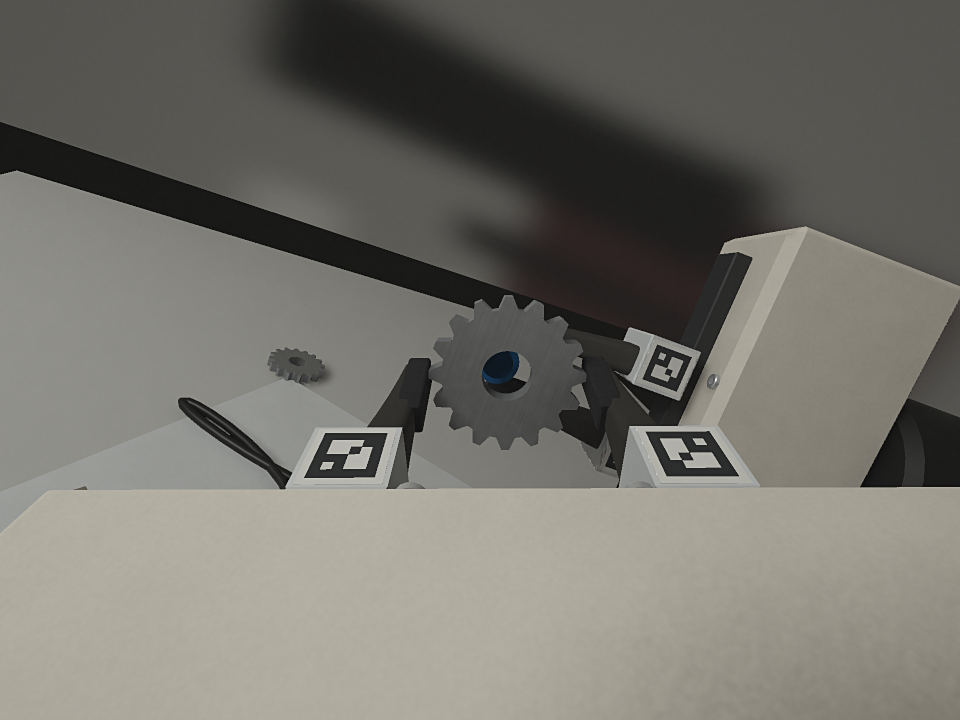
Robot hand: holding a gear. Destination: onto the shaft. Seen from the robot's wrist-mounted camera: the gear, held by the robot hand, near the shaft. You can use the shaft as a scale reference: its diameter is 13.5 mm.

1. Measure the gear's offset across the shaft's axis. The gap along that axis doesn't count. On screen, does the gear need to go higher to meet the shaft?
Yes

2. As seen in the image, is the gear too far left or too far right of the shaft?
Too far right

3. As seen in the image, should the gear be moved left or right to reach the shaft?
Left

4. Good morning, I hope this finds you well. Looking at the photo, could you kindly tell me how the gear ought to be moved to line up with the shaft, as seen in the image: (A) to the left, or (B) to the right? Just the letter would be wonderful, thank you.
A
